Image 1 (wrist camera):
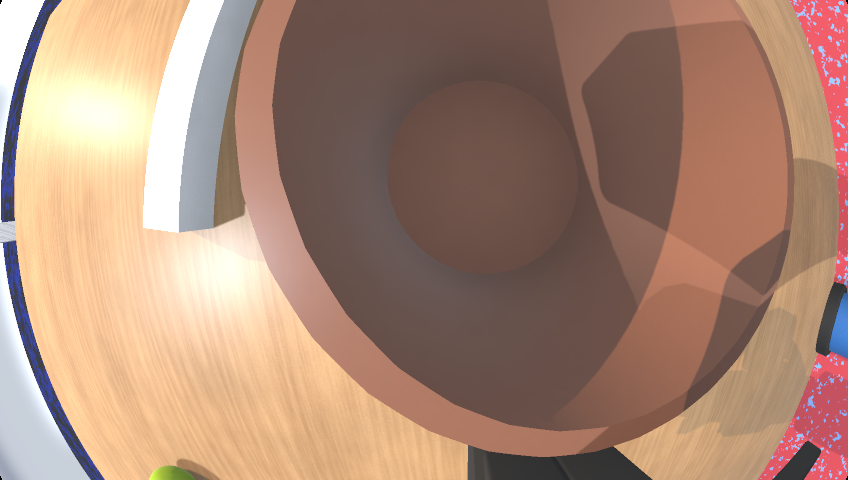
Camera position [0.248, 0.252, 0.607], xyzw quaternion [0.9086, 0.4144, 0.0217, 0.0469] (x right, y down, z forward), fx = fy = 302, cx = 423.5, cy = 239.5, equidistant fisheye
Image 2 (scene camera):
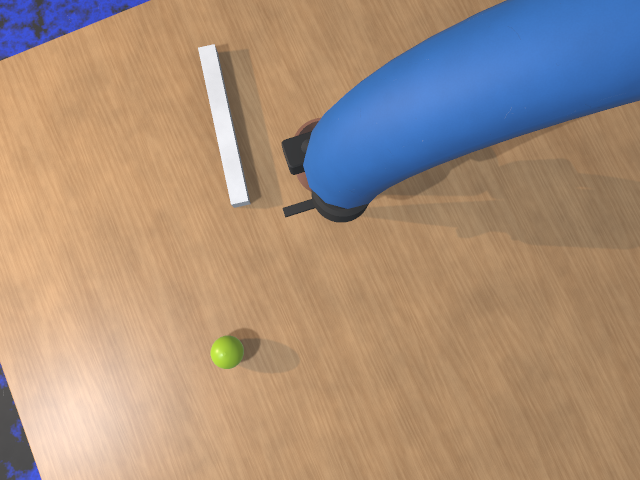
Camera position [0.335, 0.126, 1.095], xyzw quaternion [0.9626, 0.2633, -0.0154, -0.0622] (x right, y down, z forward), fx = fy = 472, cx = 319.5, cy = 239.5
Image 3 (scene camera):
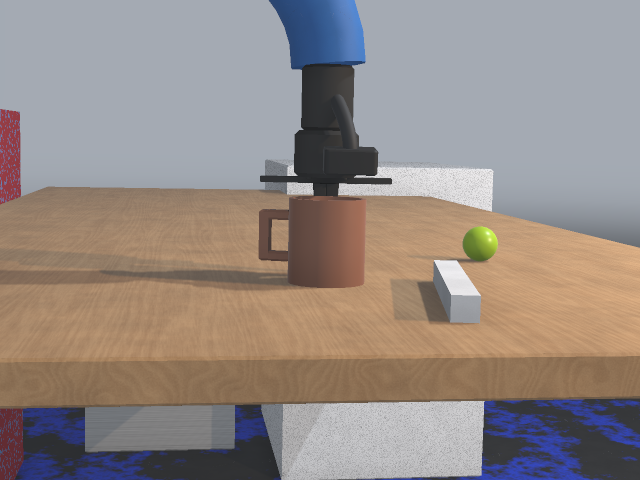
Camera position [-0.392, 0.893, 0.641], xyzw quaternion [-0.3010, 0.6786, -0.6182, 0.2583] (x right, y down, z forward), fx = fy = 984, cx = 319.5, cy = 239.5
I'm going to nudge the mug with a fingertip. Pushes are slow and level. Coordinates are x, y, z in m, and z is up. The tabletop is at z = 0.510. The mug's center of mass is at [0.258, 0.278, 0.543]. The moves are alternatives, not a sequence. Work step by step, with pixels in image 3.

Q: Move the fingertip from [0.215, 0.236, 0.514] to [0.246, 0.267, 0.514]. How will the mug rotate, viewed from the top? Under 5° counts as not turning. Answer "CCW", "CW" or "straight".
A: Center of mass: [319, 246]
Path: [384, 279] to [336, 278]
Looking along the push, its line passes 0.001 m left of the center of mass.
That leaves almost no lever to turn it.
Answer: straight

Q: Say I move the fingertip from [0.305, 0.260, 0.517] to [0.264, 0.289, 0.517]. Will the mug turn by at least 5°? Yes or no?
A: Center of mass: [319, 246]
Path: [299, 267] to [305, 274]
Looking along the push, its line passes 0.013 m right of the center of mass.
Pushing on the right turns it counterclockwise.
Answer: Yes

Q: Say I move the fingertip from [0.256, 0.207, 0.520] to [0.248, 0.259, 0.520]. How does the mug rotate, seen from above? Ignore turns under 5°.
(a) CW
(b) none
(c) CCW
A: Center of mass: [319, 246]
Path: [374, 265] to [341, 270]
Looking along the push, its line passes 0.013 m left of the center of mass.
Pushing on the left turns it clockwise.
Answer: a
